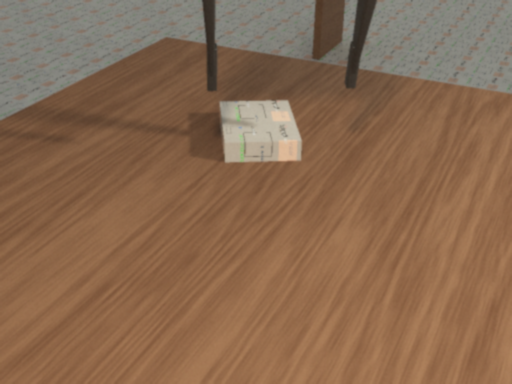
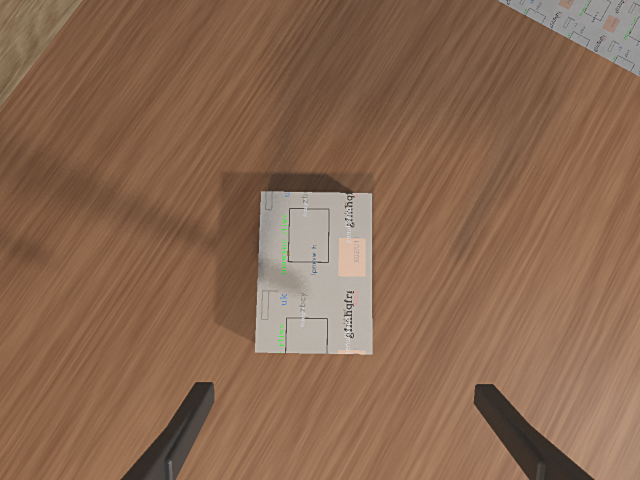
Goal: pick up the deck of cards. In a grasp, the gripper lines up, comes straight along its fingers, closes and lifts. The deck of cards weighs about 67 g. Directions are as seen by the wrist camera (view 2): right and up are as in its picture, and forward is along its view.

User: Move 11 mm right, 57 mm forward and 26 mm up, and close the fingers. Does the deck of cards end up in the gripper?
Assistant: No.

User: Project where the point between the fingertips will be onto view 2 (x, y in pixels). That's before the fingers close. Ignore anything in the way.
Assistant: [356, 296]
